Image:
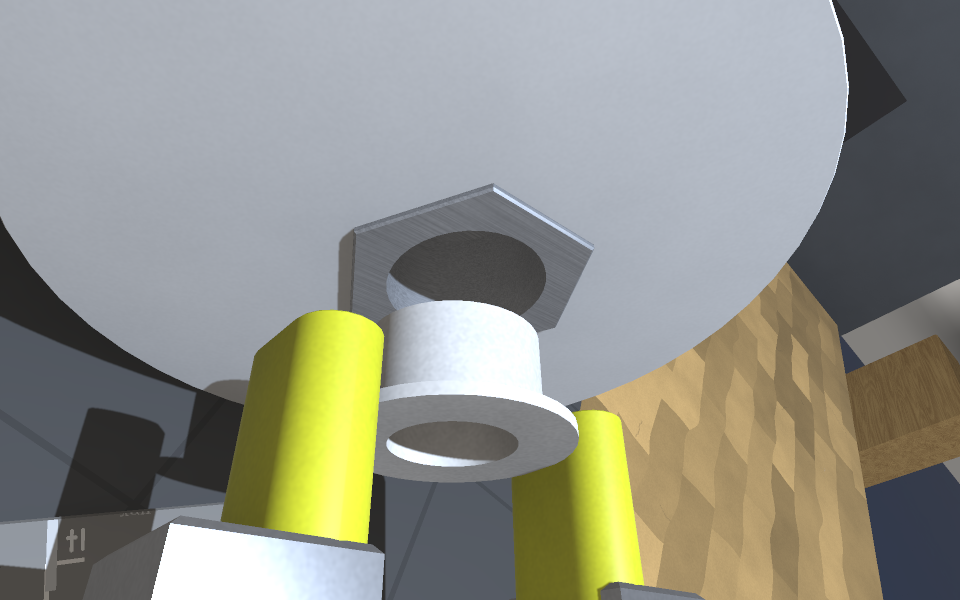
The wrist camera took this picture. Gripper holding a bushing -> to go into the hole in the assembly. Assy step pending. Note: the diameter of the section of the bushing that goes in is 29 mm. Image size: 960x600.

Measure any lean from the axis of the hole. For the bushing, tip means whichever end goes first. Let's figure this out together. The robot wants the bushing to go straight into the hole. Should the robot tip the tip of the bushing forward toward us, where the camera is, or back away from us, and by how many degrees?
Back away from us, 5 degrees.
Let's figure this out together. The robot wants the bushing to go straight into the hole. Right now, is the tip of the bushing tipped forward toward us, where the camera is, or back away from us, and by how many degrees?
Forward toward us, 5 degrees.
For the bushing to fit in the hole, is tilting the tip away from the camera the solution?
Yes
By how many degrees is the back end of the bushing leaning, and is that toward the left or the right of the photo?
4°, toward the left.
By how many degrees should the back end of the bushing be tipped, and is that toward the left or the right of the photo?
4°, toward the right.
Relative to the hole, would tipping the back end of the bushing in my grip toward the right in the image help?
Yes
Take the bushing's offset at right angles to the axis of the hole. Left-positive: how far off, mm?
3.2 mm
